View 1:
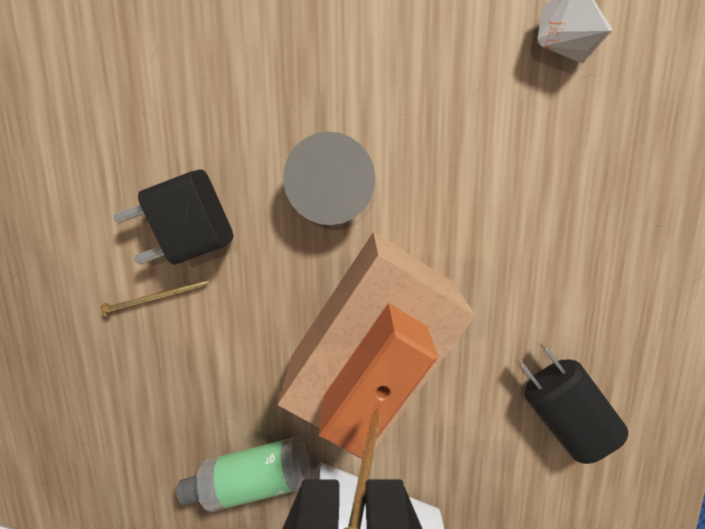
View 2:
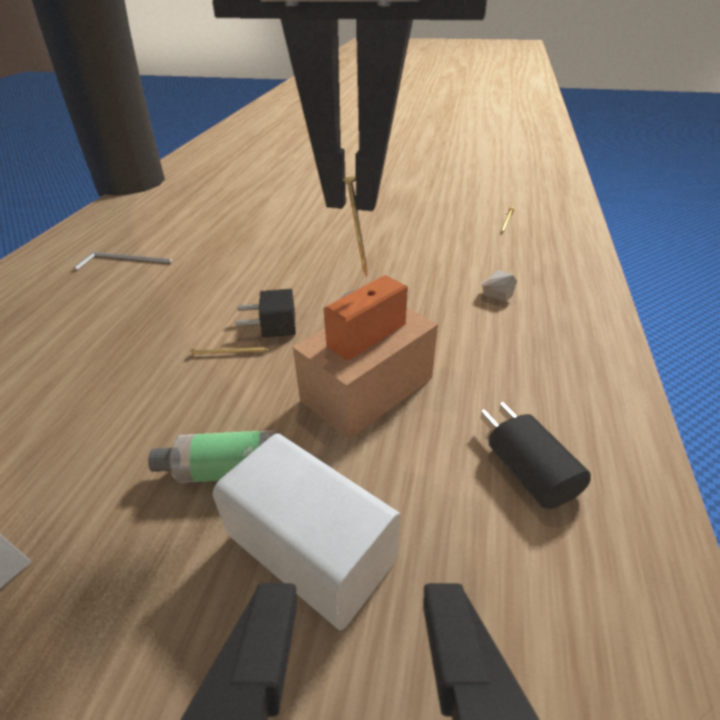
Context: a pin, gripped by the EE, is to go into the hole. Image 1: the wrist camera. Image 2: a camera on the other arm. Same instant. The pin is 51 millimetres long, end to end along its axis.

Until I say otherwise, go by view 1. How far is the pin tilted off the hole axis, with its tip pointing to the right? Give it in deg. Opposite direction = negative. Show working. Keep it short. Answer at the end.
Tip at (377, 408)
30 mm back along its center line: (364, 474)
If it were straight, that would be at (383, 476)
The difference has a component of 18.4 px to the left
At about 4.03 px/mm, that's 18.4 / 4.03 = 4.6 mm
Its tail end leans asin(4.6 / 30) = 9° that way, so its tip points to the right
=> +9

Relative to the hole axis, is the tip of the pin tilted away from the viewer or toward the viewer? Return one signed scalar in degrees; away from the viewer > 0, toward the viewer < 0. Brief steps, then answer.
Tip at (377, 408)
30 mm back along its center line: (364, 474)
If it were straight, that would be at (383, 476)
The difference has a component of 3.5 px toward the viewer
At about 3.4 px/mm, that's 3.5 / 3.4 = 1.0 mm
Its tail end leans asin(1.0 / 30) = 2° that way, so its tip points away from the viewer
=> +2

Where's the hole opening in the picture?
(383, 393)

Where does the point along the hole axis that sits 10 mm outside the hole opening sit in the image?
(385, 410)

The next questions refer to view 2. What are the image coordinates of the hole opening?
(370, 293)

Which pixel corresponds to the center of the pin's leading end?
(366, 277)

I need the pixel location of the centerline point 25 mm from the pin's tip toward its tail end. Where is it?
(358, 232)

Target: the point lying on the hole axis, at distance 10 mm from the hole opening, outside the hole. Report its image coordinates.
(370, 276)

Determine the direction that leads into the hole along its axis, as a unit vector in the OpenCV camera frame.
[0.02, 0.76, 0.65]

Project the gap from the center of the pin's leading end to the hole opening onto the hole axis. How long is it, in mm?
9.3 mm

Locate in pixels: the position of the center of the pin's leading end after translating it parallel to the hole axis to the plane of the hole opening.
(366, 292)

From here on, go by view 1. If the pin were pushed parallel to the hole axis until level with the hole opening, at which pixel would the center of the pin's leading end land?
(375, 392)

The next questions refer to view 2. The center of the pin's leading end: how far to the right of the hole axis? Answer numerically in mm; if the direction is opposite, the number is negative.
-2.3

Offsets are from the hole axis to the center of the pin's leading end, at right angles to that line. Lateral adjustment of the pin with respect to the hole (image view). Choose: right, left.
Right

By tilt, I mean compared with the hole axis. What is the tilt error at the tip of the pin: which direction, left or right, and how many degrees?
Right, 8°

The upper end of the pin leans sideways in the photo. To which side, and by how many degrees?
Left, 8°
